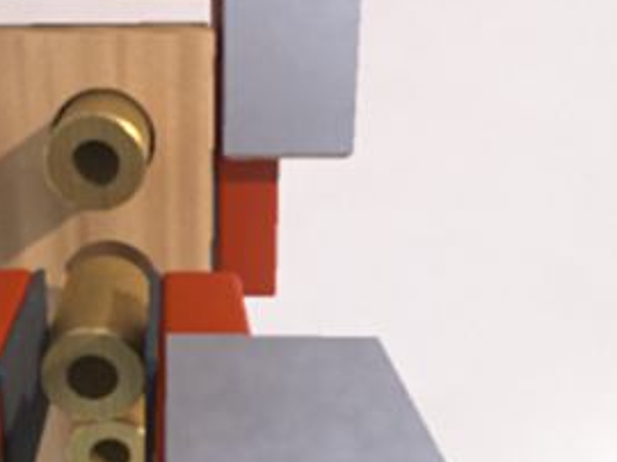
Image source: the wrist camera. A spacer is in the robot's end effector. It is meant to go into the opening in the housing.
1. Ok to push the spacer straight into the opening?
Yes. It's lined up and straight, so guide it straight in.
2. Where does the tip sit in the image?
(106, 296)
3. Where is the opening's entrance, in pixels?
(109, 284)
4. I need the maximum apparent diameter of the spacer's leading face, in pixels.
89
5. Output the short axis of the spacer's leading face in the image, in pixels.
79
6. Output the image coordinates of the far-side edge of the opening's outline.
(102, 326)
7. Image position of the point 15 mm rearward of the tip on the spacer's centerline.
(98, 345)
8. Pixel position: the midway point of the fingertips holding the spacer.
(99, 336)
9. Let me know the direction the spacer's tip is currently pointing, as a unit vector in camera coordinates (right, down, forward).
[0.00, -0.38, 0.93]
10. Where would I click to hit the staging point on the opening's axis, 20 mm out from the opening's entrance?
(99, 347)
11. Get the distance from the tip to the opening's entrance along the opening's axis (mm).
5.2
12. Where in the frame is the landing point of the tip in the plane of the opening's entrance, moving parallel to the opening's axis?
(109, 282)
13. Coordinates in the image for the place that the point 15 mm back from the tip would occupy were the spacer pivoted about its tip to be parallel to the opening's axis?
(98, 345)
